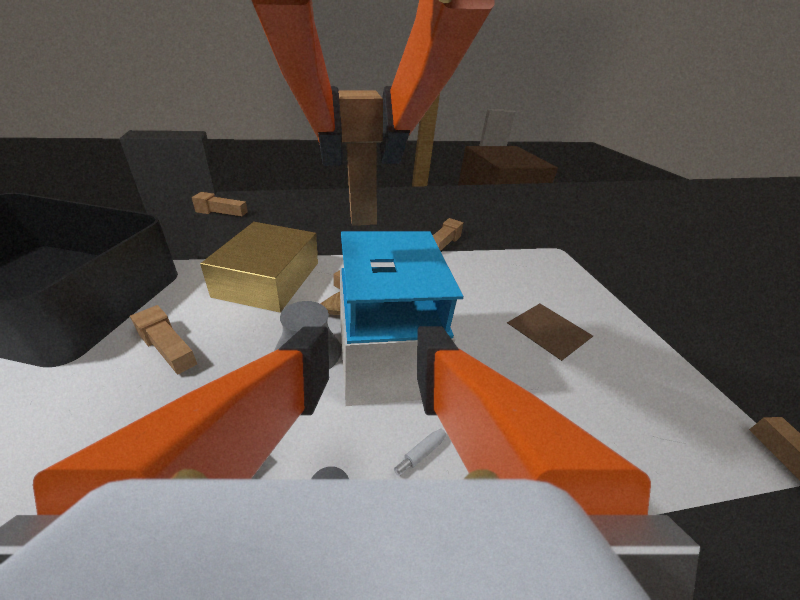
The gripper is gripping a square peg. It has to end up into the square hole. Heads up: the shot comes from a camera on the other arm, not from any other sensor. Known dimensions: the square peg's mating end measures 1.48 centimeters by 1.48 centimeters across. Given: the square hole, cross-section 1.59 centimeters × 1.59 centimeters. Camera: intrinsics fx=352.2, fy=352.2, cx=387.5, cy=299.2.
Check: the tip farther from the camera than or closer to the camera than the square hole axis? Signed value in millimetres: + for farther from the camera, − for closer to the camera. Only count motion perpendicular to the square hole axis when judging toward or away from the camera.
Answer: 8.4
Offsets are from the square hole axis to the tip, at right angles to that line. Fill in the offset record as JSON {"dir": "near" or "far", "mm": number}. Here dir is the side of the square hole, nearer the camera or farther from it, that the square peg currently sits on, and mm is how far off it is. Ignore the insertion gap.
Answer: {"dir": "far", "mm": 8.4}
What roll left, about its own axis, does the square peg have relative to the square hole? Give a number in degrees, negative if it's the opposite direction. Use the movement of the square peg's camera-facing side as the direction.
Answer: 0
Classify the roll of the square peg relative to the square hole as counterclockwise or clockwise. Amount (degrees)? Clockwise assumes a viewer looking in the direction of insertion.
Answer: 0°
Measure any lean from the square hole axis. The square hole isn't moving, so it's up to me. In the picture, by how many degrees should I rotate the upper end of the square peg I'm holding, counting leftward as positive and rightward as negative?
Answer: -3°
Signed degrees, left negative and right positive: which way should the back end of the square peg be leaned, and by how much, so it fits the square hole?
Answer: +3°
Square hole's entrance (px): [383, 265]
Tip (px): [363, 219]
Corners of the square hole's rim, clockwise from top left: [369, 259], [393, 258], [397, 272], [372, 272]
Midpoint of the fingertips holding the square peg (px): [360, 144]
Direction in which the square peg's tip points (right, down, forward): [-0.01, 0.79, 0.61]
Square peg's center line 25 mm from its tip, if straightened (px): [364, 178]
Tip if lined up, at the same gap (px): [386, 227]
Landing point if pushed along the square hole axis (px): [362, 257]
